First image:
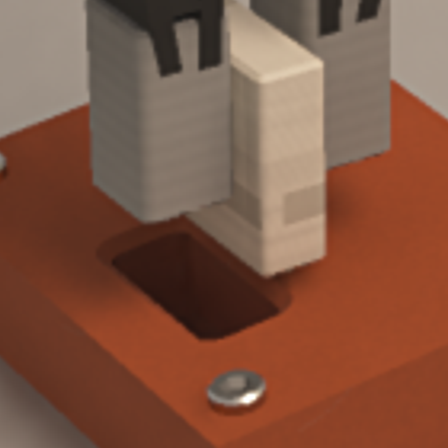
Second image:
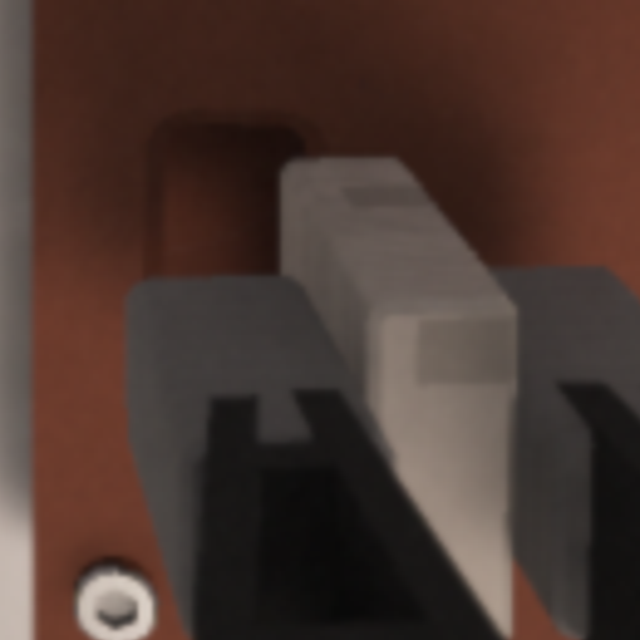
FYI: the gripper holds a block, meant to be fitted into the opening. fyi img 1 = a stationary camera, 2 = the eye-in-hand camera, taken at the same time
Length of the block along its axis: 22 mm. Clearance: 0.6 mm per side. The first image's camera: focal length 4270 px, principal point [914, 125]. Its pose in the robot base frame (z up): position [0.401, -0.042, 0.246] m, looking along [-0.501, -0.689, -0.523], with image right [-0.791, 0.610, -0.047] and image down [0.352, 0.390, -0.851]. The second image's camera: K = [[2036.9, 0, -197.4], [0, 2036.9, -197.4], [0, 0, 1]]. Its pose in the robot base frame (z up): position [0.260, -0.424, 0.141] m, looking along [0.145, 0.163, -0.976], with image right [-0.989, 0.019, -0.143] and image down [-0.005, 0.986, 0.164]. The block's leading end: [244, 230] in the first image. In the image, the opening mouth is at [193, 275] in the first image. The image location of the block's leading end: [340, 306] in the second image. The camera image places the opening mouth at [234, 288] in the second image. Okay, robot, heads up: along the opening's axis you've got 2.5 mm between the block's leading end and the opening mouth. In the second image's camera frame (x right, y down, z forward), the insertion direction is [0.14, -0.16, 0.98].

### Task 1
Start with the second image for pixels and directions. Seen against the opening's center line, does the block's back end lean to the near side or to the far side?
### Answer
far side
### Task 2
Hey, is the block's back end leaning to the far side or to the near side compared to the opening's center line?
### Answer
far side
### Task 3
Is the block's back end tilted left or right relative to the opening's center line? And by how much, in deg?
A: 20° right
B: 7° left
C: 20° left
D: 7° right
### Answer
D
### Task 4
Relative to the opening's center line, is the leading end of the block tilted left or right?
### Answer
left
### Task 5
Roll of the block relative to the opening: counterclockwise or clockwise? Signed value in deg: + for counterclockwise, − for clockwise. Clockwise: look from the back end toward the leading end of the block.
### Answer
1
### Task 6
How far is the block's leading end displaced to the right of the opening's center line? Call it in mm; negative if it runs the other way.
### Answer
6.1
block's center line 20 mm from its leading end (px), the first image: [240, 50]
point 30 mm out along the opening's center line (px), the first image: [150, 13]
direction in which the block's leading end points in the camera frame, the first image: [-0.05, 0.89, 0.46]
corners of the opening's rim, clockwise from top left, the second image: [166, 128], [309, 132], [302, 446], [163, 439]
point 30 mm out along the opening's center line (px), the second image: [273, 530]
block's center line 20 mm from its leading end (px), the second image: [431, 463]
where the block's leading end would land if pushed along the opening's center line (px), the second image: [335, 290]
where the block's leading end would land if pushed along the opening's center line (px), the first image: [247, 251]
